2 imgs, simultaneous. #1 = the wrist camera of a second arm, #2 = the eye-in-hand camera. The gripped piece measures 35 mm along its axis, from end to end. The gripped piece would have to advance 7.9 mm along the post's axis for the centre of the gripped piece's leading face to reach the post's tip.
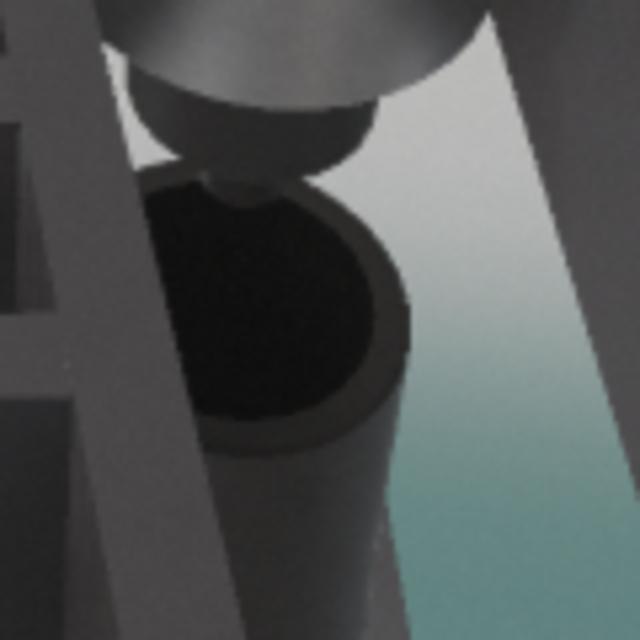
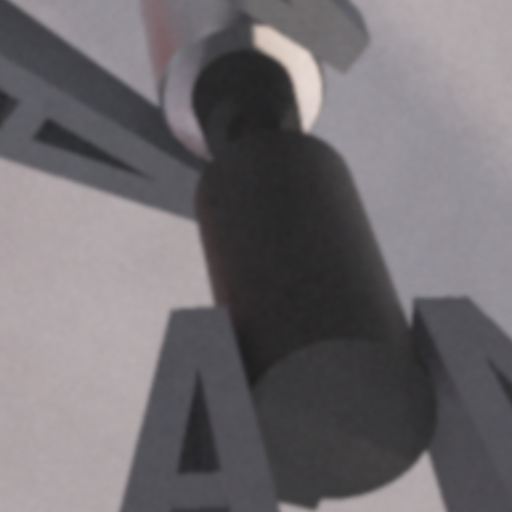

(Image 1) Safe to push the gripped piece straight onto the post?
Yes. It's lined up and straight, so guide it straight on.
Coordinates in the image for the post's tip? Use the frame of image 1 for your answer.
[241, 174]
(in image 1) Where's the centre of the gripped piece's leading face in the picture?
[228, 296]
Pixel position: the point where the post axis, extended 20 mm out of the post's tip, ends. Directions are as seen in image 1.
[211, 469]
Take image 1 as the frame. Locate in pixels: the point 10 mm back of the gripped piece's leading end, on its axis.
[211, 440]
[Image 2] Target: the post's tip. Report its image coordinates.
[262, 158]
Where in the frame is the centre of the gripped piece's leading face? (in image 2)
[274, 197]
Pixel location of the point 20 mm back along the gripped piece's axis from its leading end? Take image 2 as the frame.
[308, 315]
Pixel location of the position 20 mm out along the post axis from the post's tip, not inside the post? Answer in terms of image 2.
[294, 264]
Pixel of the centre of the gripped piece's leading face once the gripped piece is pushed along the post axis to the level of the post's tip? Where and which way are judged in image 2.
[262, 158]
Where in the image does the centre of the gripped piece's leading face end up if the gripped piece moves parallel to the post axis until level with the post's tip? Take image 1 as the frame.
[241, 174]
